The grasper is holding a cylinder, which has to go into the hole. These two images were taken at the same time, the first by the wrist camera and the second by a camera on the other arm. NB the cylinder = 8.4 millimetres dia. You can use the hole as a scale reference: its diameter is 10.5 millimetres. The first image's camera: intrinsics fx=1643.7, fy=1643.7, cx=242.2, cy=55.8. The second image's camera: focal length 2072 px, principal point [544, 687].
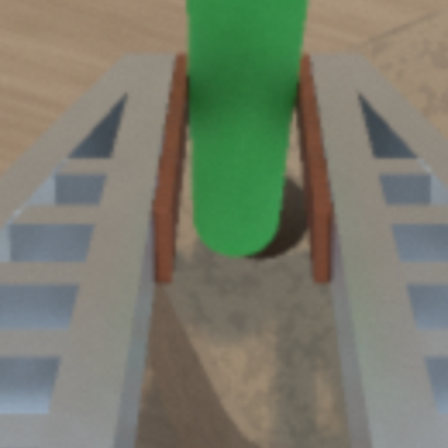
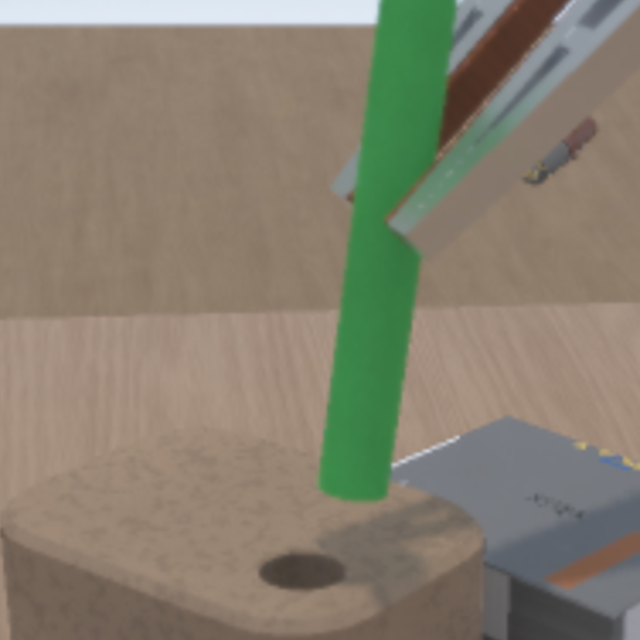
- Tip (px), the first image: [235, 214]
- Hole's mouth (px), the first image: [260, 211]
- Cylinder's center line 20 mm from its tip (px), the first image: [239, 145]
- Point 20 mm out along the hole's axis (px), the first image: [261, 117]
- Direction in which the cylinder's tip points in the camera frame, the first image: [-0.02, 0.39, 0.92]
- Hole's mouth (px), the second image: [302, 569]
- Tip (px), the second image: [352, 489]
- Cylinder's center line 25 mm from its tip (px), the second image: [380, 283]
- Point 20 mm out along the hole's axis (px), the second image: [300, 414]
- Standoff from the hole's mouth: 0.0105 m
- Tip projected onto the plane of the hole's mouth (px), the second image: [353, 568]
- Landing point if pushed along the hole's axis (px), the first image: [236, 259]
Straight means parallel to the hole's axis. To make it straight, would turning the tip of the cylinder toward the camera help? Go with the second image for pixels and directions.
No
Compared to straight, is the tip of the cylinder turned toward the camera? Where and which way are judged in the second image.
Yes
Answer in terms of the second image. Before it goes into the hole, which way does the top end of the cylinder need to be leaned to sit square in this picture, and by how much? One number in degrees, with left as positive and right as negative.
8°
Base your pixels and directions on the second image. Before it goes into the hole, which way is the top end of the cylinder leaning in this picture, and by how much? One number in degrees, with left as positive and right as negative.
-8°
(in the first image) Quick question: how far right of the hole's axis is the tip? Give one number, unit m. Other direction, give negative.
-0.0024
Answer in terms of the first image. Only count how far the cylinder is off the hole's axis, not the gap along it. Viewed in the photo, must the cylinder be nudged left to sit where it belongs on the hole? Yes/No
No
